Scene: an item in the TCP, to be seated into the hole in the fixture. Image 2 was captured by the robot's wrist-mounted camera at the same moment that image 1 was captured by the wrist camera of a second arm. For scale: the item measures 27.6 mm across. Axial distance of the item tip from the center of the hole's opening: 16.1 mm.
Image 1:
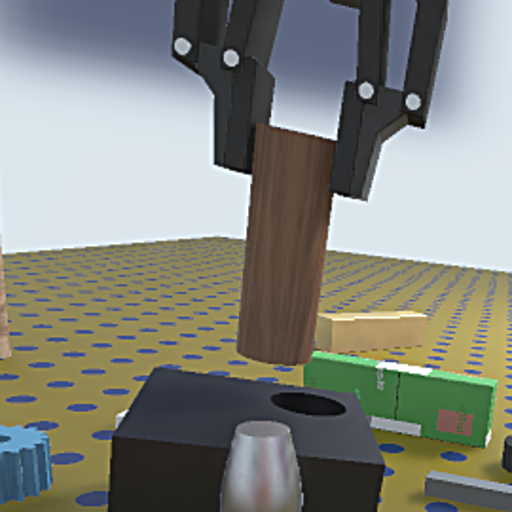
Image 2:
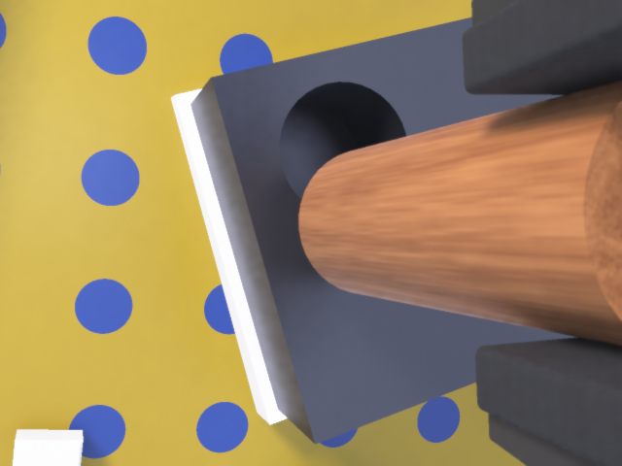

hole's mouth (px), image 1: (308, 403)
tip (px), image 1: (274, 353)
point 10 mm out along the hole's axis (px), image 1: (312, 378)
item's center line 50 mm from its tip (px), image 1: (289, 216)
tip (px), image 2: (367, 221)
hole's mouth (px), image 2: (345, 149)
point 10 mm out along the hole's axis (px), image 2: (361, 144)
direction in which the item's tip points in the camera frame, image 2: [-0.34, 0.00, 0.94]
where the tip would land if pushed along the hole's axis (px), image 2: (340, 223)
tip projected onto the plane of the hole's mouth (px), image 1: (269, 394)

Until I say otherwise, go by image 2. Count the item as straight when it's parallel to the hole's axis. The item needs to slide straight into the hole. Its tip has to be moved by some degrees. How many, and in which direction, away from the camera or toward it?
3 degrees, away from the camera.

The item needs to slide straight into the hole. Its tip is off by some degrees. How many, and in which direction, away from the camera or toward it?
3 degrees, toward the camera.

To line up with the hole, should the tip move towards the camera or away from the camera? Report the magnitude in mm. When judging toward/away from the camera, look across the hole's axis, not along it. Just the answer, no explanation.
away, 4.2 mm

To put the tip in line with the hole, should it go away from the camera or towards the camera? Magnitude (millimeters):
away, 4.2 mm

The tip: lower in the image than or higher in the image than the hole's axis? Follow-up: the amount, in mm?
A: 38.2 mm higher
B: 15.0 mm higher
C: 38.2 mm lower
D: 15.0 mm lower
D

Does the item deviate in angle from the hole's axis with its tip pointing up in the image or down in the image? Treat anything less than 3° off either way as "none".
none

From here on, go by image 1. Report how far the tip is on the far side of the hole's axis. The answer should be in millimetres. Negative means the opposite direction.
4.5

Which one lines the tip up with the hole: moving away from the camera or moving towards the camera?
towards

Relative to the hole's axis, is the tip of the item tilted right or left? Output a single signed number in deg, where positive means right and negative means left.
1
